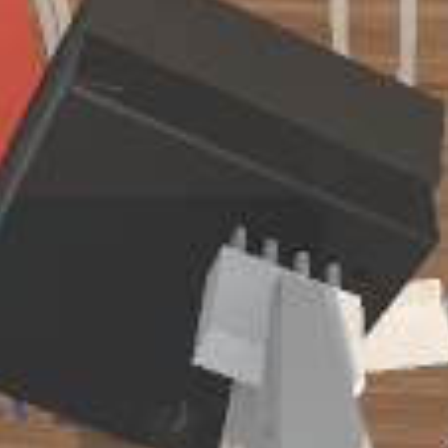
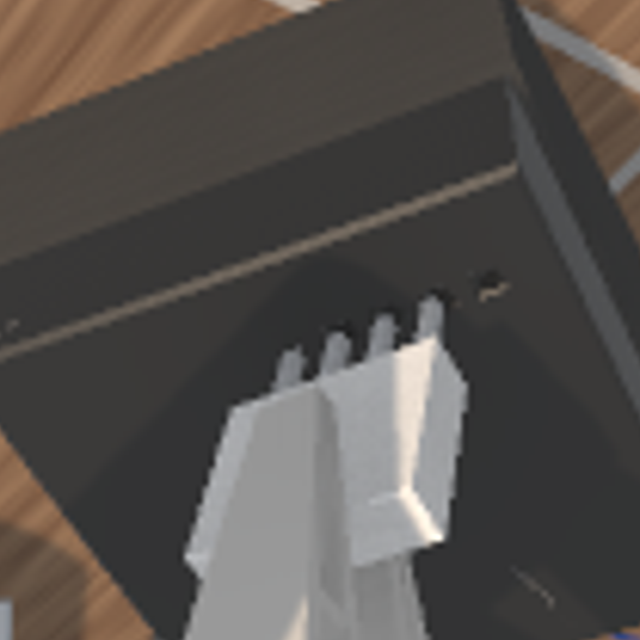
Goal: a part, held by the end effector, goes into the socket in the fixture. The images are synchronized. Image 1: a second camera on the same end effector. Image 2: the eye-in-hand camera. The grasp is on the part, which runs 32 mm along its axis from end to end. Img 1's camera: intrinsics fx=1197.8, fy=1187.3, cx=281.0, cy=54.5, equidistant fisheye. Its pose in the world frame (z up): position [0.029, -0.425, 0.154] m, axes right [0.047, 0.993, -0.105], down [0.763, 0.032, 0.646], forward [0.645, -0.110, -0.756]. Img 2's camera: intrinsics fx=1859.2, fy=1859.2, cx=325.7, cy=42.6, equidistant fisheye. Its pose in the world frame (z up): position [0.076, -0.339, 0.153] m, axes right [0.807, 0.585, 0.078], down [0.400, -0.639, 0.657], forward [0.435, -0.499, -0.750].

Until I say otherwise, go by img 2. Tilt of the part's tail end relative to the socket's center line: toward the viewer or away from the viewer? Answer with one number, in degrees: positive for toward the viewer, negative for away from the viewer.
4

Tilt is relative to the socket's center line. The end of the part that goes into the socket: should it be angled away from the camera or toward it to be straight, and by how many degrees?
Toward the camera, 4°

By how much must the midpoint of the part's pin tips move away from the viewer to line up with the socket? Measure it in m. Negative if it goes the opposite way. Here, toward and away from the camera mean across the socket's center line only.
-0.0018

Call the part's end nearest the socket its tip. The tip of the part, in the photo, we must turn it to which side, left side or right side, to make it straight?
left

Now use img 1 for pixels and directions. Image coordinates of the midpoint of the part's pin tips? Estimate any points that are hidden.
(286, 250)

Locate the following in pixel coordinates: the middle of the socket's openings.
(317, 259)

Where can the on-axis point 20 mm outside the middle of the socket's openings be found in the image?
(319, 350)

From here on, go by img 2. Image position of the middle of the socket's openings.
(414, 309)

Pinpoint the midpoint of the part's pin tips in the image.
(362, 331)

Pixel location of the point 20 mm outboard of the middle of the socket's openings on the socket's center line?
(421, 450)

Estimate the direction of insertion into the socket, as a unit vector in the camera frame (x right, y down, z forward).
[0.01, -0.50, 0.86]

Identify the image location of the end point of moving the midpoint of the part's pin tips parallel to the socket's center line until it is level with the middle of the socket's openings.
(362, 325)

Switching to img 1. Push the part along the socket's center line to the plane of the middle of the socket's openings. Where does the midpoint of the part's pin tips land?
(286, 246)

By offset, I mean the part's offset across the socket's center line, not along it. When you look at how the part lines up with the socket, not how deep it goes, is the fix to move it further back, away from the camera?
Yes

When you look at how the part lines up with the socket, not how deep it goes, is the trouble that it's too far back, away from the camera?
No
